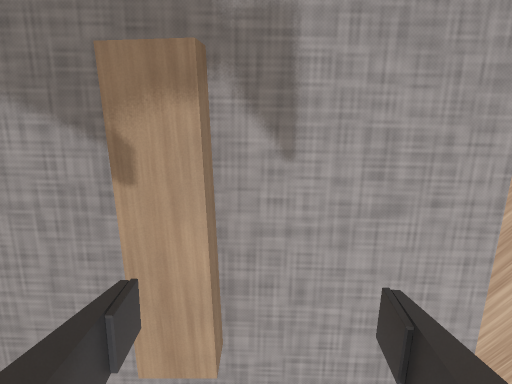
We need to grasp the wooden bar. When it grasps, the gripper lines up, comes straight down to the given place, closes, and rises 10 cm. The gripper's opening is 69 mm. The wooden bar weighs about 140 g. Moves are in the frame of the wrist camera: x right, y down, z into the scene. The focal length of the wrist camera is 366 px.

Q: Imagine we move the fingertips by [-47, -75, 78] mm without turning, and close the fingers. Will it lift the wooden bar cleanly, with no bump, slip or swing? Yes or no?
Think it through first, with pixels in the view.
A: Open fingertips: [95, 107] and [231, 111]
Their height above the table: 9 mm
Way in: clear.
The fingers overlap it by 20 mm from their tips.
Width at the pads: 44 mm
Once gripped, the pads press on it head-on.
Weight: about 140 g
Center of mass: [170, 220], 57 mm horizontally from the middle of where it's gripped
The pads can hold that.
Answer: Yes

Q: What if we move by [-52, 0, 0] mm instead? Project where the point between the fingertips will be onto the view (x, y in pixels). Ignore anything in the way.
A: [78, 307]

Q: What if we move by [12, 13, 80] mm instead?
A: [281, 283]

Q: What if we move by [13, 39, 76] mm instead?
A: [283, 338]

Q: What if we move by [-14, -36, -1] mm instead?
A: [209, 182]

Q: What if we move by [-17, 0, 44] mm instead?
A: [216, 274]
